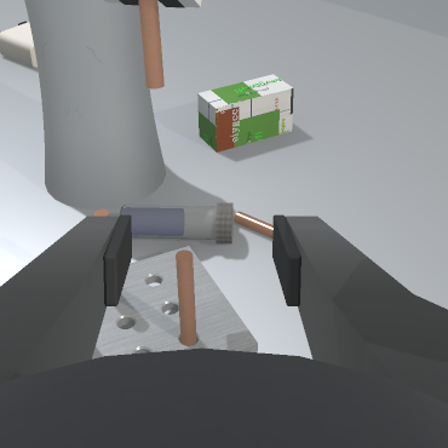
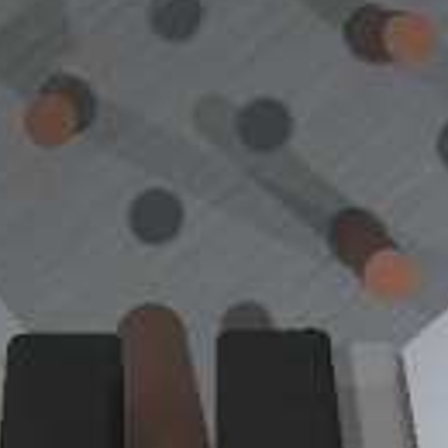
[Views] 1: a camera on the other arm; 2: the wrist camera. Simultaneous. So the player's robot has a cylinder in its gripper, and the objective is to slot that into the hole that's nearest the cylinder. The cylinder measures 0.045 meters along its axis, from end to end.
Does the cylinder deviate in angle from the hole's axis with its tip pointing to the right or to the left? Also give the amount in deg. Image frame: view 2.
left, 2°
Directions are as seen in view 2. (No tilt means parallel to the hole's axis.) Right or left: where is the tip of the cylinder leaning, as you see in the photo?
left
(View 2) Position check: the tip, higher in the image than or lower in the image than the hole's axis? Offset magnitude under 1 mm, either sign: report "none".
none
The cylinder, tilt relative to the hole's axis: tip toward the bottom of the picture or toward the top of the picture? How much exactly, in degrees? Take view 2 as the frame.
up, 5°
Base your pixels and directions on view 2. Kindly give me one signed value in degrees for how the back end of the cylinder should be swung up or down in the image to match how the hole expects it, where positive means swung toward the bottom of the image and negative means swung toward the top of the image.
-5°
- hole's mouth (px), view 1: (170, 307)
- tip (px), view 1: (155, 85)
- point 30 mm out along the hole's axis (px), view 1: (165, 237)
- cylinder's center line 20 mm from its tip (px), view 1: (149, 15)
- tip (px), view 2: (151, 339)
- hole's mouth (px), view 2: (156, 217)
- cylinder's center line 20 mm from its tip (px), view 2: (162, 418)
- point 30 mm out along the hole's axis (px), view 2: (155, 247)
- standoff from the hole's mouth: 82.9 mm
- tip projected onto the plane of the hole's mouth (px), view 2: (156, 222)
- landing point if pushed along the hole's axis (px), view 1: (170, 306)
